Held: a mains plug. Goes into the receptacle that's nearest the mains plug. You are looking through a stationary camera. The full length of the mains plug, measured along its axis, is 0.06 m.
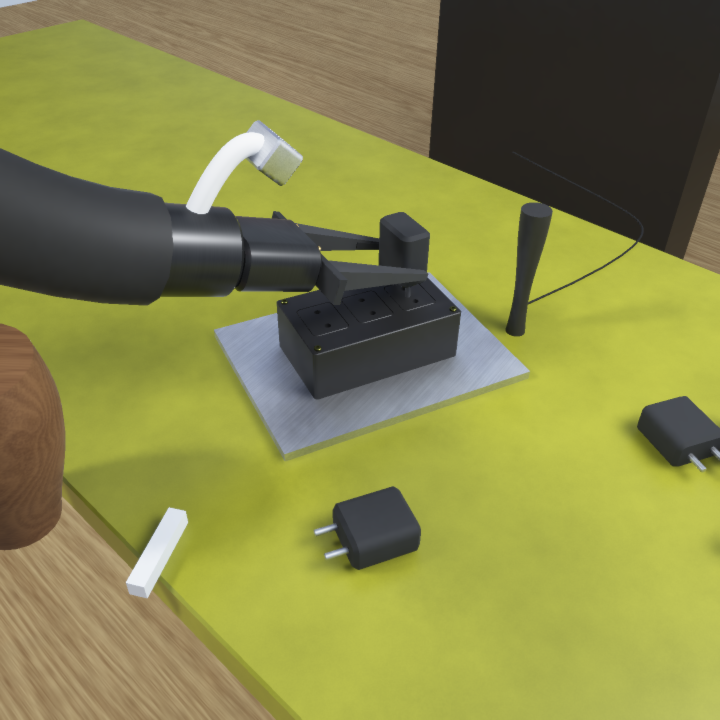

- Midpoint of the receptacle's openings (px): (409, 294)
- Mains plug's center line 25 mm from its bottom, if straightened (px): (402, 263)
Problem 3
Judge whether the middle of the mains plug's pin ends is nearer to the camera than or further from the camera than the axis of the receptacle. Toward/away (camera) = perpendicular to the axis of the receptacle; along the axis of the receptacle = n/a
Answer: Further
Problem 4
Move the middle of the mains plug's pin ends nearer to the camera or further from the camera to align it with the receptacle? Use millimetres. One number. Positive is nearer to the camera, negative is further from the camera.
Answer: 5.1
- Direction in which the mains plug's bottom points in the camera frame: [-0.02, 0.77, 0.64]
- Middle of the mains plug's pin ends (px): (401, 290)
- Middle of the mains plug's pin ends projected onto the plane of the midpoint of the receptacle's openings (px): (401, 290)
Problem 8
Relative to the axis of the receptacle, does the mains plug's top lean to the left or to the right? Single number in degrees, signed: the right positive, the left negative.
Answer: 0
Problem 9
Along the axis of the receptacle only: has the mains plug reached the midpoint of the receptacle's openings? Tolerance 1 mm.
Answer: Yes
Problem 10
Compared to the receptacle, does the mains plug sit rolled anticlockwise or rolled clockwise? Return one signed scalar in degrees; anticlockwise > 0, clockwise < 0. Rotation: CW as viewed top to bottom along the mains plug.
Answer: 3
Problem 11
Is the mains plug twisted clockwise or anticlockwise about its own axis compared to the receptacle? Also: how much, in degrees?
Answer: 3° anticlockwise
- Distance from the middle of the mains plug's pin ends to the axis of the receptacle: 8.6 mm
